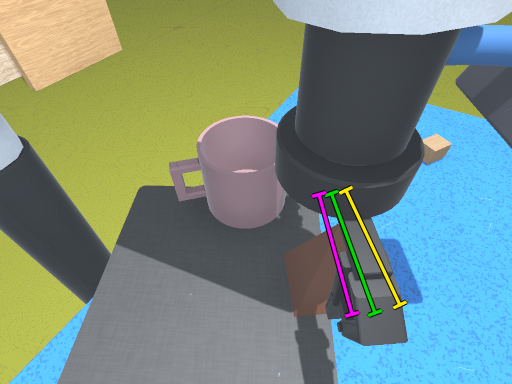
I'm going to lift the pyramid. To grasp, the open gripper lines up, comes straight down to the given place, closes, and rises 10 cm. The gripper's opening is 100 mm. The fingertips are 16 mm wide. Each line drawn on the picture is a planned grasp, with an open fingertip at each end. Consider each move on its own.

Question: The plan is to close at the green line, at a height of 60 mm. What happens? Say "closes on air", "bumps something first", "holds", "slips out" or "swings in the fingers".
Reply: holds

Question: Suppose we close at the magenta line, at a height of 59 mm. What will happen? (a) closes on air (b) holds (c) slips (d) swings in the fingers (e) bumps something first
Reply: b
